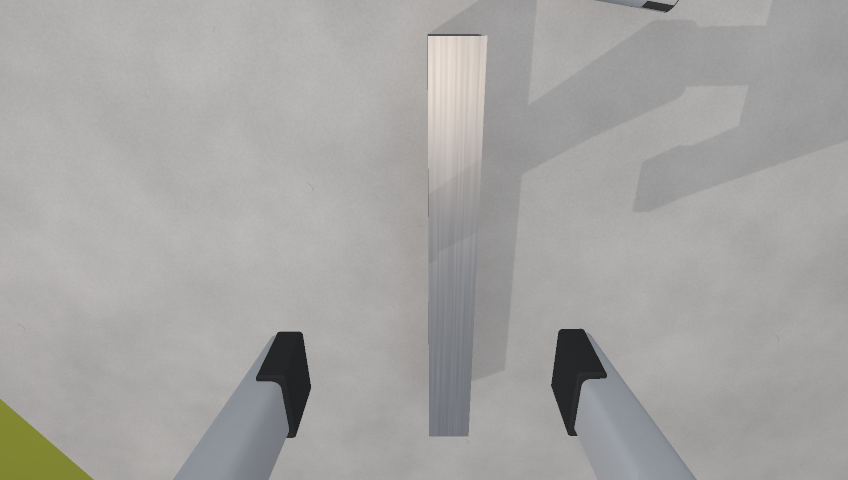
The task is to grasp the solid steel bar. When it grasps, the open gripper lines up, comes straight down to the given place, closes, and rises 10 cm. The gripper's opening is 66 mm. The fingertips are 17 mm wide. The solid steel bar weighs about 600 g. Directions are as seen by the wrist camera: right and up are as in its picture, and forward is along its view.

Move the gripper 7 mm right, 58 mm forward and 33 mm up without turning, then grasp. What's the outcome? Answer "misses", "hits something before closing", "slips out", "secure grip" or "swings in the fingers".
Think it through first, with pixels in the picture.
Open fingertips: (361, 239) and (528, 237)
Their height above the table: 5 mm
Way in: clear.
The fingers overlap it by 26 mm from their tips.
Width at the pads: 16 mm
Once gripped, the pads press on it head-on.
Weight: about 600 g
Center of mass: (450, 257), 3 mm horizontally from the middle of where it's gripped
The pads can hold that.
Answer: secure grip
